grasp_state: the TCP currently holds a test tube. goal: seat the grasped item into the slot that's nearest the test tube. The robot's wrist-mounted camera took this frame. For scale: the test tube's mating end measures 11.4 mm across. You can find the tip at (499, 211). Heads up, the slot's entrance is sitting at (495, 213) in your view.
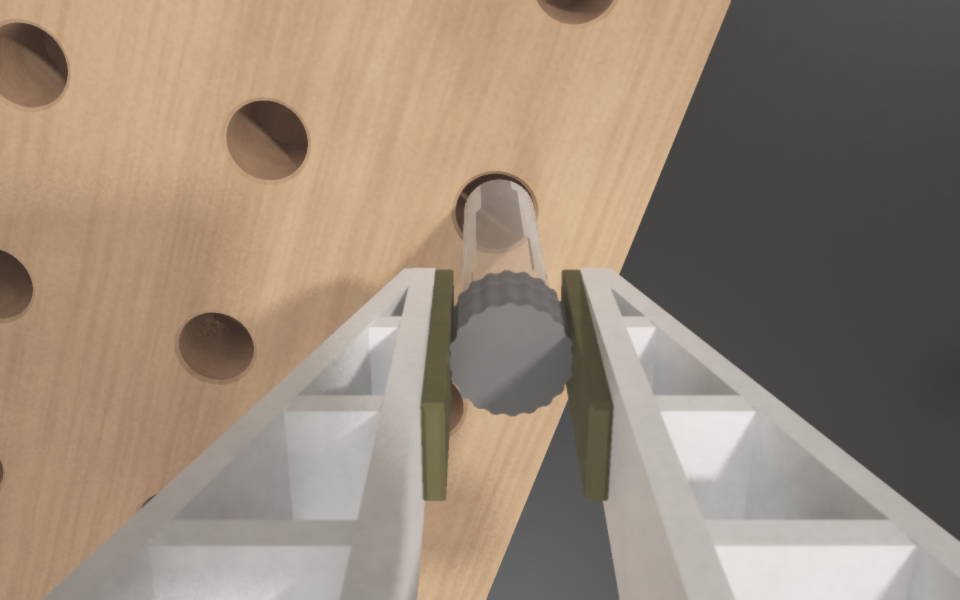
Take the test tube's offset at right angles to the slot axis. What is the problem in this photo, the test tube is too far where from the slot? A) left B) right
B
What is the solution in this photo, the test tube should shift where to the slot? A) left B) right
A
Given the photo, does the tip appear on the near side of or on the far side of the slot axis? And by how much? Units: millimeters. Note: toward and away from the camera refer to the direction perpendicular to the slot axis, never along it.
Near side, 0.3 mm
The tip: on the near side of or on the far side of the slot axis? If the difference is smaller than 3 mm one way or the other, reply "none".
none
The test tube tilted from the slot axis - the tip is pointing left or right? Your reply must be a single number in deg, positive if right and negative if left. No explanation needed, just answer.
0
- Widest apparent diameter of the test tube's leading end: 63 px
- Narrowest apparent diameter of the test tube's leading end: 60 px
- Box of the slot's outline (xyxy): [455, 174, 534, 250]
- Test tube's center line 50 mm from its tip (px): (510, 346)
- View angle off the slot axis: 18°
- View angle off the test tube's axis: 18°
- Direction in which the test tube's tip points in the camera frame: [-0.01, -0.39, 0.92]
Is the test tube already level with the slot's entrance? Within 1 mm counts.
Yes
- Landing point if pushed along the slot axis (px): (499, 211)
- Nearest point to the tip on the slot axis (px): (495, 213)
